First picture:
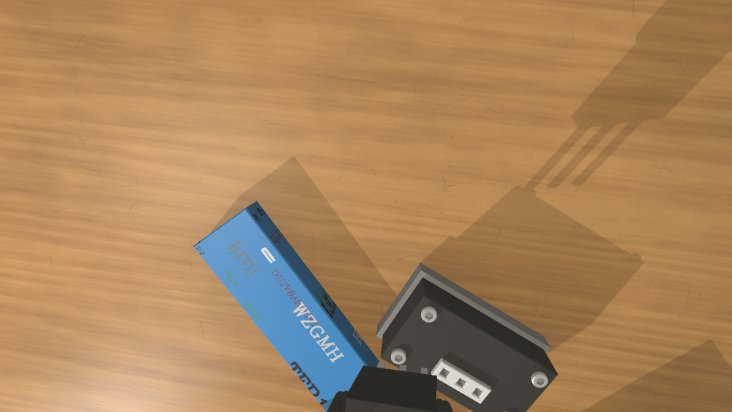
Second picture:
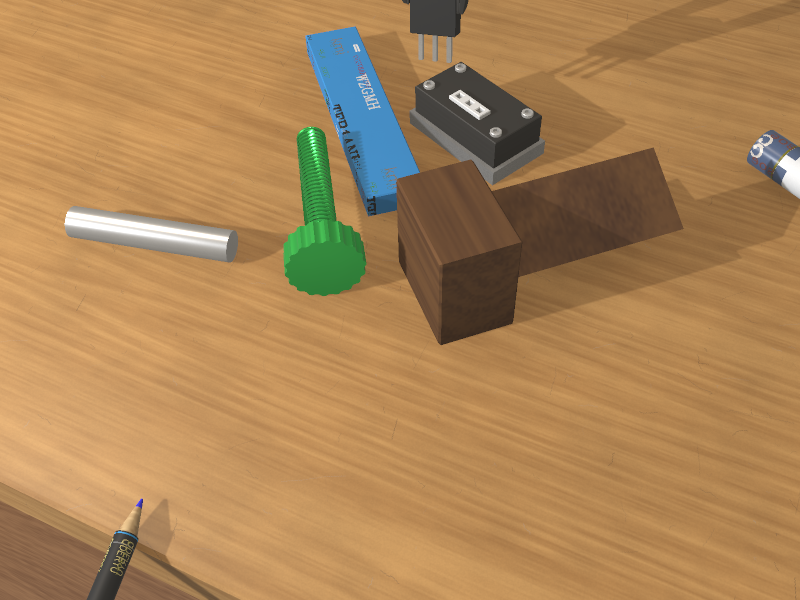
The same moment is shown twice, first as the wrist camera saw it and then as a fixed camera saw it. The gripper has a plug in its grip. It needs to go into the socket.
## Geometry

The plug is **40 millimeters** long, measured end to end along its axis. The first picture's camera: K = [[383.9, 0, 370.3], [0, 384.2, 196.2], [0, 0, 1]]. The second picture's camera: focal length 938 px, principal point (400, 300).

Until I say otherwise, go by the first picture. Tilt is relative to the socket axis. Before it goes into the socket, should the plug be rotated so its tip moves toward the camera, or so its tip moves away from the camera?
It should be rotated so its tip moves toward the camera.

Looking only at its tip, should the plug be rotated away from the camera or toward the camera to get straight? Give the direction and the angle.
Toward the camera, 18.0°

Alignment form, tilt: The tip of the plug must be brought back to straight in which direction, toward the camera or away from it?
The tip must be brought back 18.0° toward the camera.

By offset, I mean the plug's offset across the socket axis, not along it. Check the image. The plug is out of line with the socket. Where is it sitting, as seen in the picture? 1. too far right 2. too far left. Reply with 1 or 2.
2

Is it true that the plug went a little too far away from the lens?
No

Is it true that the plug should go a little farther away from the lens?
Yes

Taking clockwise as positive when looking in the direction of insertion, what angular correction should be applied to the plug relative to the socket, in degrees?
29.2°

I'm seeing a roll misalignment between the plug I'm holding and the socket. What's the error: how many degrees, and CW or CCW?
29.2° CCW

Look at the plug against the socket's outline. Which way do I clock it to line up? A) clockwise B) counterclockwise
A

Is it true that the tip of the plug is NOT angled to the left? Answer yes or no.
yes

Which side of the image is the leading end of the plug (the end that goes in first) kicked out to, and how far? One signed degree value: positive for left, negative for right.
-3.5°

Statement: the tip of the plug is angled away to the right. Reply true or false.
true
